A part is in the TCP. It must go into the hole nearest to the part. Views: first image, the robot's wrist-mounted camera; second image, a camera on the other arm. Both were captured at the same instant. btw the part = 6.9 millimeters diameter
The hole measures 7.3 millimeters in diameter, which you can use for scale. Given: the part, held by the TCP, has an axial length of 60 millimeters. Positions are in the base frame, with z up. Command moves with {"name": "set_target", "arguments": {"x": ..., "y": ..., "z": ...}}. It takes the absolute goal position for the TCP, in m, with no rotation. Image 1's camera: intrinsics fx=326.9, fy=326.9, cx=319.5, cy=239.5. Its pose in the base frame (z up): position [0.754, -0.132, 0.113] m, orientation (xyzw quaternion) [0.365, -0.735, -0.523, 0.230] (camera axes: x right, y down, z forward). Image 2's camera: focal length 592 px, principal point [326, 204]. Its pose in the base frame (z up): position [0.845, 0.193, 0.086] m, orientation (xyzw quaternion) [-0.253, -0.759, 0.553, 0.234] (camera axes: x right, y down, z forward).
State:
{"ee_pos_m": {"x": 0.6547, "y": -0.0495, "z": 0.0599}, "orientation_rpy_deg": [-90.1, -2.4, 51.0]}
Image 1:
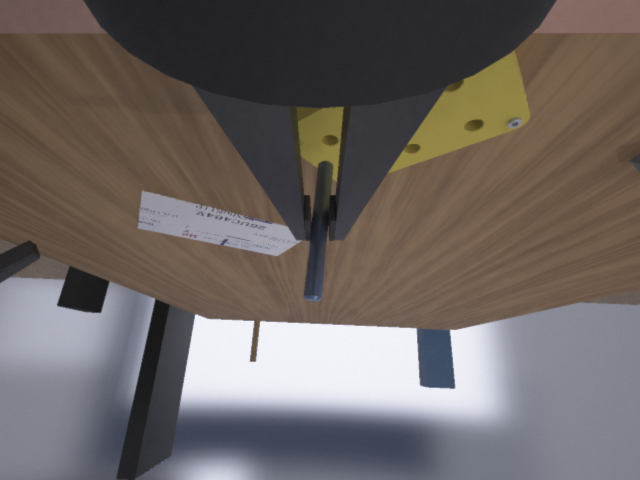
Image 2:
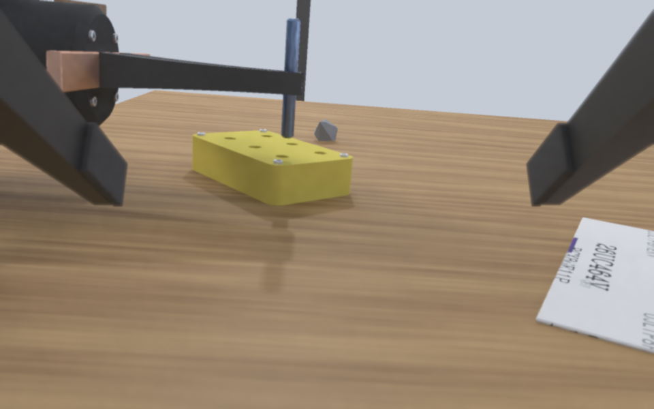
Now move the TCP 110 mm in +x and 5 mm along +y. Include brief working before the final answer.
Now at {"x": 0.6547, "y": -0.0495, "z": 0.0599}
Move by {"x": 0.1100, "y": 0.0050, "z": 0.0000}
x: 0.6547 + 0.1100 = 0.7647
y: -0.0495 + 0.0050 = -0.0445
z: 0.0599 + 0.0000 = 0.0599
Final answer: {"name": "set_target", "arguments": {"x": 0.7647, "y": -0.0445, "z": 0.0599}}
